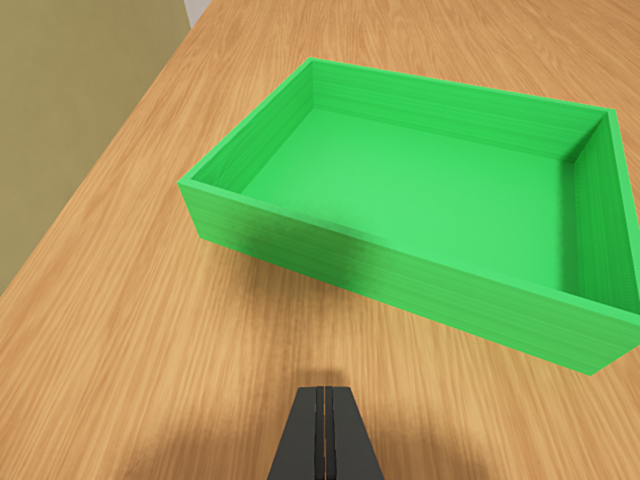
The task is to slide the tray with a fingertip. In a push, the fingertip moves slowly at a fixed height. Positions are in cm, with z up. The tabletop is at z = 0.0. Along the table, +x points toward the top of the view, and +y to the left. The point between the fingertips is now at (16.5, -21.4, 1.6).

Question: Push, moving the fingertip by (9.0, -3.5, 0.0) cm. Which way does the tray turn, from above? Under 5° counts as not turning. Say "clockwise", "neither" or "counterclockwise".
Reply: neither

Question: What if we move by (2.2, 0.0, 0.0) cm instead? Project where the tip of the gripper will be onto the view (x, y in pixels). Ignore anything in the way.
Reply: (323, 329)

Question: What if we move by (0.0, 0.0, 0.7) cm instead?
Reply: (324, 385)

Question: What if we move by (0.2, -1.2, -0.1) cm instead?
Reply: (361, 387)

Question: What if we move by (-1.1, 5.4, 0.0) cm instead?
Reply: (147, 430)
